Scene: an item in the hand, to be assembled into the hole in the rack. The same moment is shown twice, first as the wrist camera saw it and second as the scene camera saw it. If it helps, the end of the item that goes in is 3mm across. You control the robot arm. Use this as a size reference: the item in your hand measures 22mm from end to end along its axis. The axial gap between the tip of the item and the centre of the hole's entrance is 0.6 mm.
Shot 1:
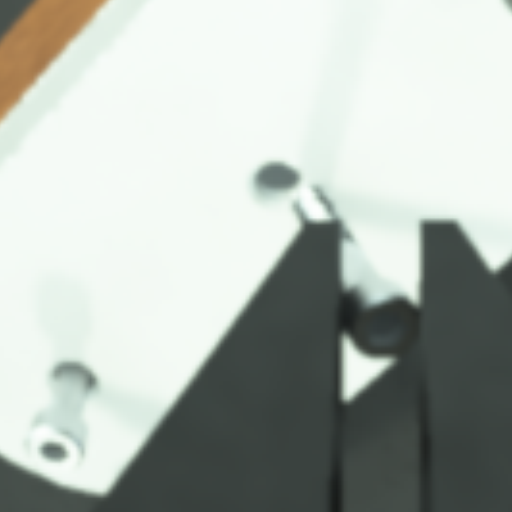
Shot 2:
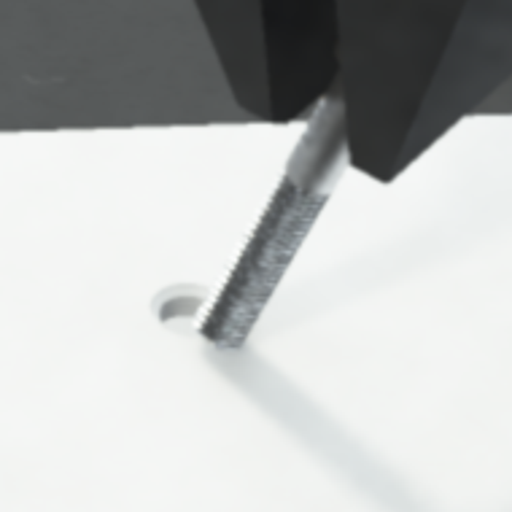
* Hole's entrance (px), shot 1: (277, 185)
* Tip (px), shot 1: (309, 202)
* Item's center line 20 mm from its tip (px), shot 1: (376, 313)
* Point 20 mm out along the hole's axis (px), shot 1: (258, 352)
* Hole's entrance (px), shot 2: (193, 310)
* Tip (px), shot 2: (217, 332)
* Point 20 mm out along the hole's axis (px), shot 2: (229, 12)
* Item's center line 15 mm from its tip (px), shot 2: (337, 128)
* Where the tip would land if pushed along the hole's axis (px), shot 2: (216, 340)
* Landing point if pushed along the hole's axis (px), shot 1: (310, 198)

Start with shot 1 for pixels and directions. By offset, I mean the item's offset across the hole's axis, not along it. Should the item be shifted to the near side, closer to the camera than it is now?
Yes

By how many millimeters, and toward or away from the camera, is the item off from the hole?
0.9 mm away from the camera.

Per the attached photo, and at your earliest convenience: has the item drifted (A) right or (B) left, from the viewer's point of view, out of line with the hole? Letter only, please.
A

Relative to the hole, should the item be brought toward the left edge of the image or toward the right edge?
It should be brought toward the left edge.

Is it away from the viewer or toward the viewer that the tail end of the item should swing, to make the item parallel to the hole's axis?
Away

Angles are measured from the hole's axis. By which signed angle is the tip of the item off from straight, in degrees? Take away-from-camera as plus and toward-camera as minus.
+14°

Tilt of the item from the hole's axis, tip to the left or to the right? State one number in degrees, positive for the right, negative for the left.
-13
